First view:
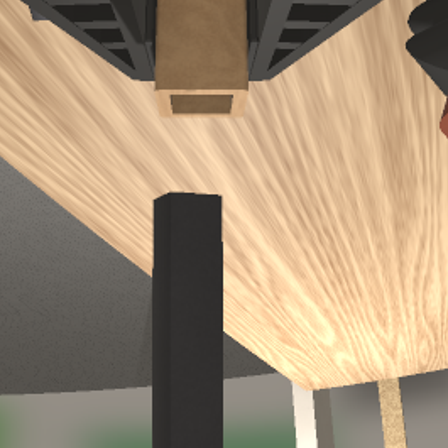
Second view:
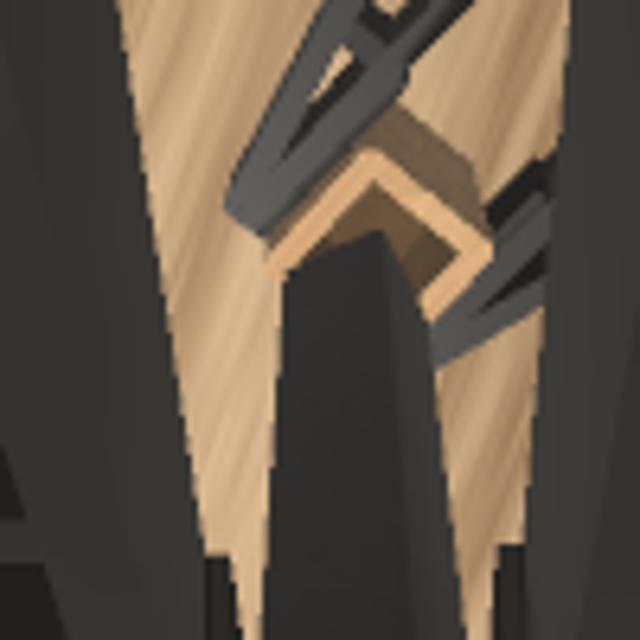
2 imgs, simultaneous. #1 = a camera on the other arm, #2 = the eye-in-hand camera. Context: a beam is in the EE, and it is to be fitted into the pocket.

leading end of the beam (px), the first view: (187, 197)
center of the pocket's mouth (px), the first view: (201, 104)
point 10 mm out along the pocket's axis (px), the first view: (201, 156)
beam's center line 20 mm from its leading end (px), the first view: (186, 308)
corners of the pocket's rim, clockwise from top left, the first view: (169, 94), (233, 94), (230, 113), (172, 113)
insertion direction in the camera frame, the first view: [0.00, -0.98, 0.20]
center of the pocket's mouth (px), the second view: (378, 258)
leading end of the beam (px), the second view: (355, 296)
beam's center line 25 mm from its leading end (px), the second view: (358, 381)
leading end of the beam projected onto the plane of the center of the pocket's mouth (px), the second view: (353, 246)
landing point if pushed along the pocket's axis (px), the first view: (187, 105)

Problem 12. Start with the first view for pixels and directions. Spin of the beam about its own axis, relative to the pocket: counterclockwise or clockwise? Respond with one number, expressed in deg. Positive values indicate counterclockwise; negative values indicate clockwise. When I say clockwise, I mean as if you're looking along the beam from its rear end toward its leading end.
-23.3

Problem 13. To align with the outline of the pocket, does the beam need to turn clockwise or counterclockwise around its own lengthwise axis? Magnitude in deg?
23.3° counterclockwise

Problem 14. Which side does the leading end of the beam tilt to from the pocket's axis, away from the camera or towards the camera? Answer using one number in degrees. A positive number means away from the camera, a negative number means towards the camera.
0.0

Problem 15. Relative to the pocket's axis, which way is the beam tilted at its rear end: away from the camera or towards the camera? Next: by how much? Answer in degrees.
0.0°

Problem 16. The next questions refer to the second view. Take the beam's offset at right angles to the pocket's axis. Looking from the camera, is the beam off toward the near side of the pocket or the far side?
Near side

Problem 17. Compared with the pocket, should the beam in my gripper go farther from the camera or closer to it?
It should go farther from the camera.
